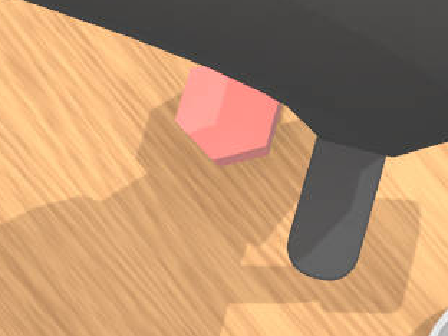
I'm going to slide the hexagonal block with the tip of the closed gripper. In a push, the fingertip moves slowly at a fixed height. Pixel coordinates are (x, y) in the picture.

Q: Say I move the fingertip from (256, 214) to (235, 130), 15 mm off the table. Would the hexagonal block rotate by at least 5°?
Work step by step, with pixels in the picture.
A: In the picture, it goes mostly up.
The center of mass is at (230, 113).
The push's line passes through the center of mass.
Pushing up, through the center of mass, slides it with almost no turn.
Answer: No
